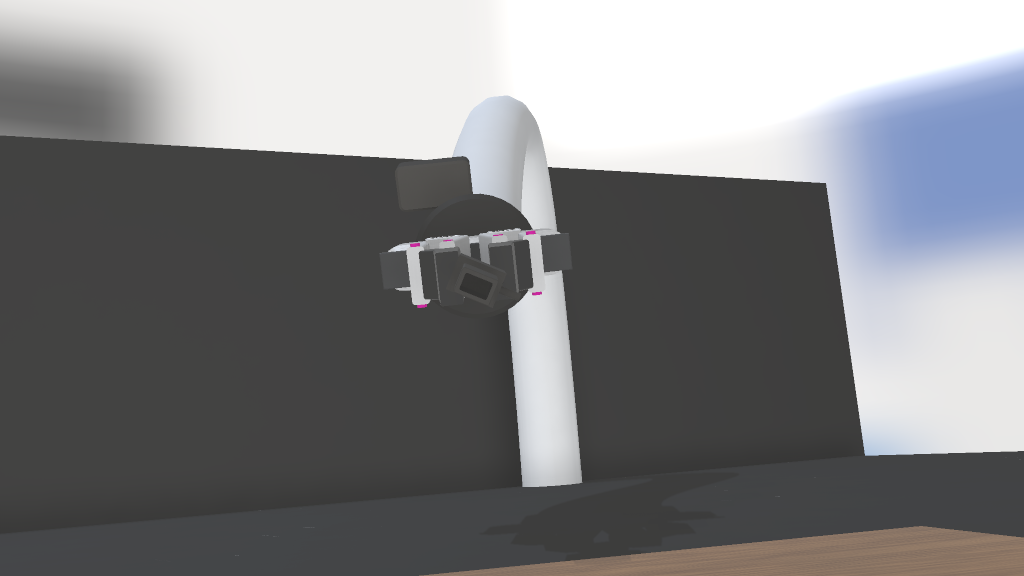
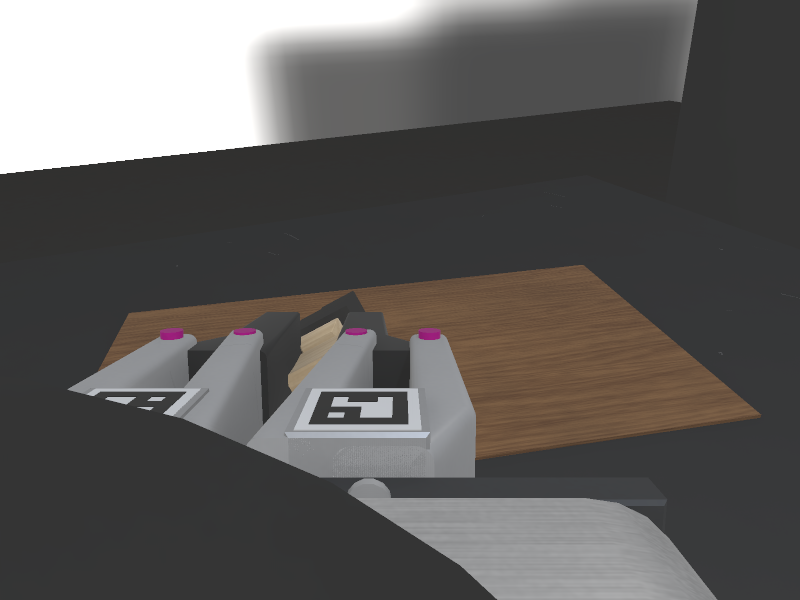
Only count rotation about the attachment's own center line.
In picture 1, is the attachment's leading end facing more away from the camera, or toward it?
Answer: Toward
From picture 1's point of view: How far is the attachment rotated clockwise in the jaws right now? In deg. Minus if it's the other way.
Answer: 28
